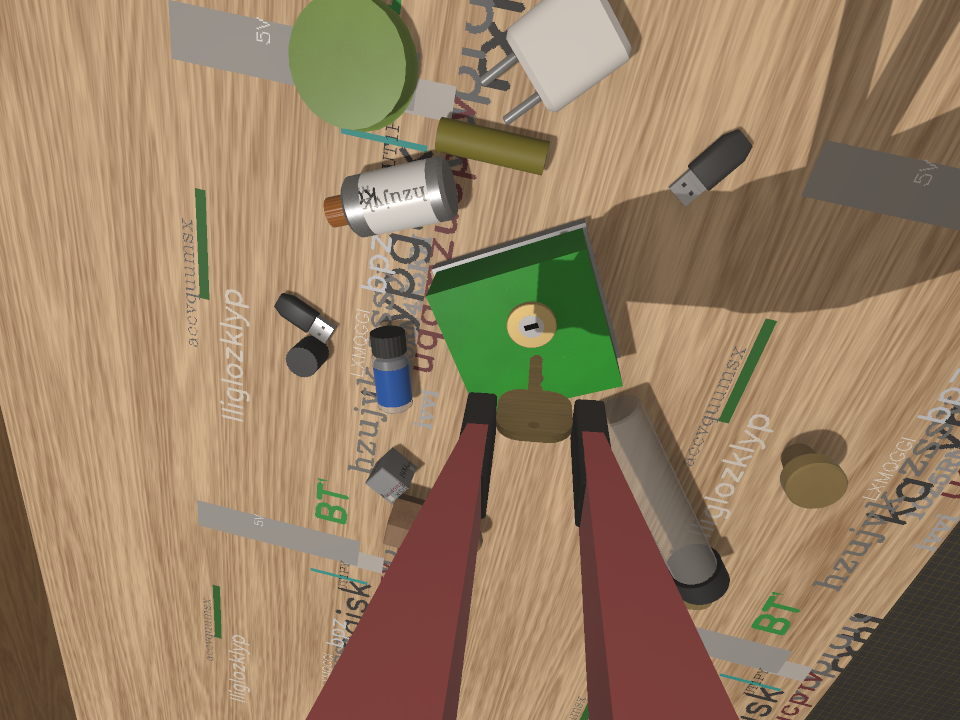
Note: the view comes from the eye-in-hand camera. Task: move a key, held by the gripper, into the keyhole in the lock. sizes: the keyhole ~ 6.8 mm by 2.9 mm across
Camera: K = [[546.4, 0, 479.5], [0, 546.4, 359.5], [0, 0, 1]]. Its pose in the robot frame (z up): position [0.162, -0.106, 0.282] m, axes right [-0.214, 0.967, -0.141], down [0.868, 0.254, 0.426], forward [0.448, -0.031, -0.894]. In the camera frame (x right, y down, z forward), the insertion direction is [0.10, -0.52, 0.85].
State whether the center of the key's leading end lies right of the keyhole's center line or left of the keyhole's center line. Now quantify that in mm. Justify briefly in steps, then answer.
Tip at [537, 357], keyhole at [531, 326]
Gap along the axis ≈ 27.5 mm
Pushed straight in, it lands at [538, 327]
Its miss has a component of 6.7 px right
Scale that way ≈ 2.11 px/mm
Offset = 6.7 / 2.11 = 3.2 mm
Final answer: 3.2 mm right
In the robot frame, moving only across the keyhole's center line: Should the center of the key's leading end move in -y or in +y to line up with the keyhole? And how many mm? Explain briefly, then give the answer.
Move right ≈ -3.2 mm, along [-0.22, 0.97, -0.04]
Move away from the camera ≈ -0.1 mm, along [0.97, 0.22, -0.11]
y: -3.2 × 0.97 + -0.1 × 0.22 = -3.1 mm
Final answer: 3.1 mm -y
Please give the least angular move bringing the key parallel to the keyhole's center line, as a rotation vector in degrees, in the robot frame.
[-1, 0, 0]
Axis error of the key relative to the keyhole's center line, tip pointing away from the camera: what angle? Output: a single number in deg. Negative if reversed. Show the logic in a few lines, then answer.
If it were straight, the key would be seen about 31° from end-on
It's seen about 31° from end-on
Its tail end leans 31 - 31 = 0°
Final answer: 0
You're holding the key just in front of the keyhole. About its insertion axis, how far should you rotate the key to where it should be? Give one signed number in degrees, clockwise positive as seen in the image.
-20°
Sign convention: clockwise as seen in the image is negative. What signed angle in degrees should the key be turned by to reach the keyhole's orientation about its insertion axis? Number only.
20
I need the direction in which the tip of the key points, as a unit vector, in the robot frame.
[-0.09, -0.05, -0.99]
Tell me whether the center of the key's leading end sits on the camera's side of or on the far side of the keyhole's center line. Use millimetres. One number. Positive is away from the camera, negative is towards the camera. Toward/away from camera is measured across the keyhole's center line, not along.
0.1
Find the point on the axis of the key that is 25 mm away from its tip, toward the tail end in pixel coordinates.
[535, 389]
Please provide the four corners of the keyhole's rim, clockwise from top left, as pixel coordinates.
[523, 326], [537, 322], [539, 327], [525, 331]
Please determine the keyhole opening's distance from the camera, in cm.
26.2 cm
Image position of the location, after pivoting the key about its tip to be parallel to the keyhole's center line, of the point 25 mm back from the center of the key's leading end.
[536, 390]
